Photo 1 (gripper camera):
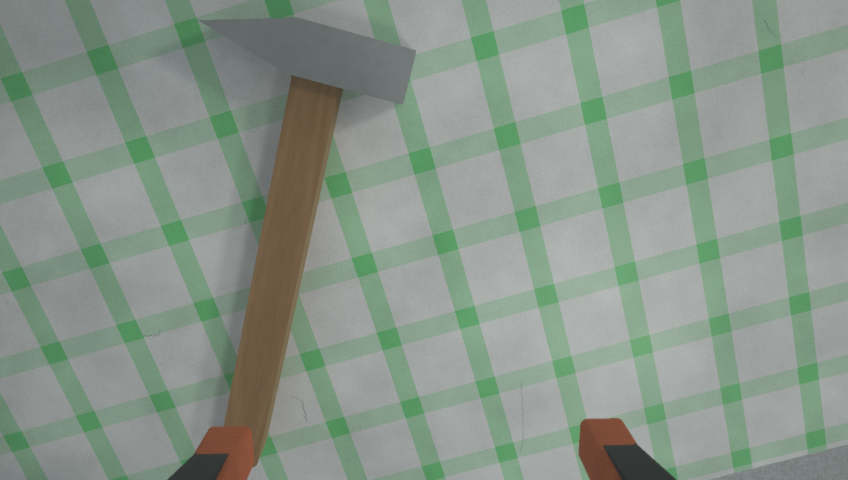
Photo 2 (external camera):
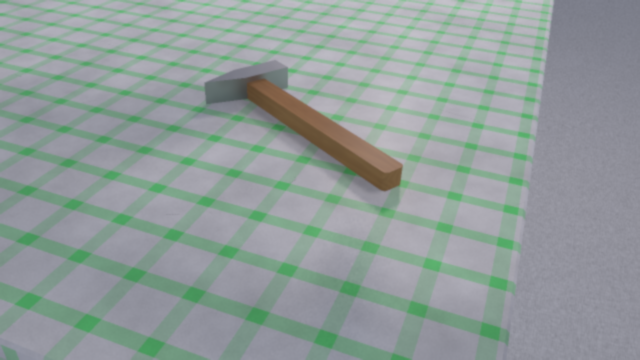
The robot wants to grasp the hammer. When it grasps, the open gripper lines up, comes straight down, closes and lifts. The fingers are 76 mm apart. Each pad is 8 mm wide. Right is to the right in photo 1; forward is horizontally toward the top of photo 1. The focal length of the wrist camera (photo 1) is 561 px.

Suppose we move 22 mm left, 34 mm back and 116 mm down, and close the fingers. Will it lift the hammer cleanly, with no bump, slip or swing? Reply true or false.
false

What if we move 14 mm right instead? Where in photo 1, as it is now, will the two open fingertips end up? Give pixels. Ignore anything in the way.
(316, 444) and (639, 437)

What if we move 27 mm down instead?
(279, 386) and (550, 380)
